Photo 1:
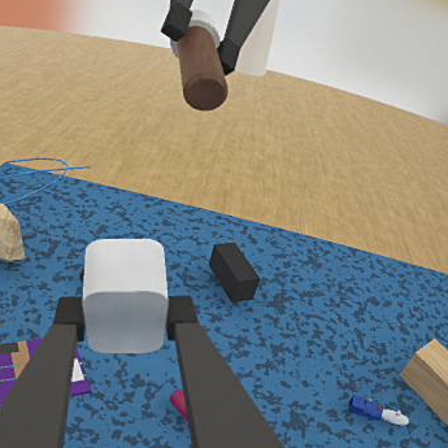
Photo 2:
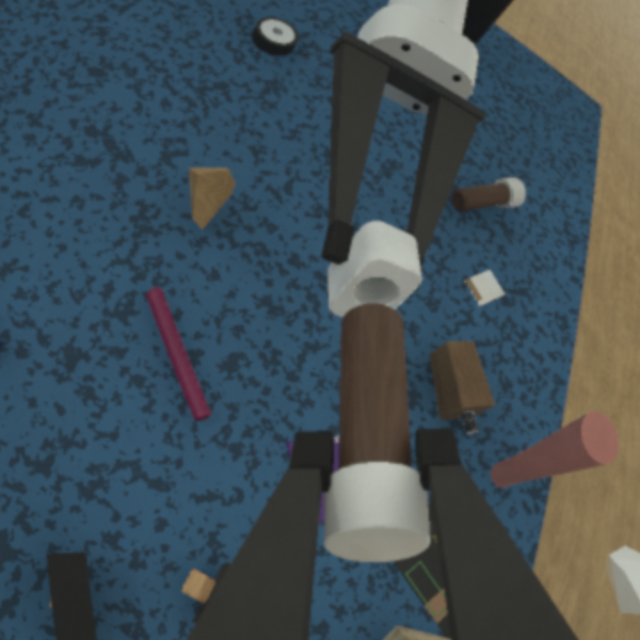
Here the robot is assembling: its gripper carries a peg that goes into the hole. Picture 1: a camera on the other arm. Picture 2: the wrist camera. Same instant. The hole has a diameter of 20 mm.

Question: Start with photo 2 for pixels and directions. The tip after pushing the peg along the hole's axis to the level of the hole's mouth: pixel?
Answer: [362, 197]

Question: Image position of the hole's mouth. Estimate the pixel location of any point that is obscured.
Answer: [376, 293]

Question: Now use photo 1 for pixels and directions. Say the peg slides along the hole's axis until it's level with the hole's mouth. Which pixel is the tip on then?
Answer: [232, 187]

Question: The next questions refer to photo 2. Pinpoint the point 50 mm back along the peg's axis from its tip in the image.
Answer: [375, 458]

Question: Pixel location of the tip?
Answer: [372, 319]

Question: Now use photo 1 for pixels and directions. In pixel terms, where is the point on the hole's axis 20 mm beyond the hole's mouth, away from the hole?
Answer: [124, 234]

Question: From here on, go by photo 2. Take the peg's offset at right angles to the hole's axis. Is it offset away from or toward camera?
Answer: Toward

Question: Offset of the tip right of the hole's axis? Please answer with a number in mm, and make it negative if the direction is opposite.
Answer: -2.3

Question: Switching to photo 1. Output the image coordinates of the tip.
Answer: [206, 94]

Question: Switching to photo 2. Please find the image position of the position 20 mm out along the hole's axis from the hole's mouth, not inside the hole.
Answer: [378, 327]

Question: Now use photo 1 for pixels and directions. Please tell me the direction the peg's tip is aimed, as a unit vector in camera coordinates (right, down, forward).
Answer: [-0.02, 0.74, -0.68]

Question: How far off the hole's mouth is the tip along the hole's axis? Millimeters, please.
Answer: 61.3 mm

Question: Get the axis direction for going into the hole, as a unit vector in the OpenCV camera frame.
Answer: [0.03, 0.74, -0.67]

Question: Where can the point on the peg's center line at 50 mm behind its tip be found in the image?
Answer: [196, 48]

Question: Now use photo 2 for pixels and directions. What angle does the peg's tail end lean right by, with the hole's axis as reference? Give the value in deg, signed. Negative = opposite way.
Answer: -3

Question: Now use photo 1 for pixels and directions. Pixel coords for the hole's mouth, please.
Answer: [125, 272]

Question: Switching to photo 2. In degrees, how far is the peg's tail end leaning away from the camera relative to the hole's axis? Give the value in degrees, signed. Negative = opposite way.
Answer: -1

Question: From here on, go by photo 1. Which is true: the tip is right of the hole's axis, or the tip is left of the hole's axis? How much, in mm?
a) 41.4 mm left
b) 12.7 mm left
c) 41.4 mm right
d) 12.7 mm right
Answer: c

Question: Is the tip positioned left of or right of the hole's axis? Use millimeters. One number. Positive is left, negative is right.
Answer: -41.4
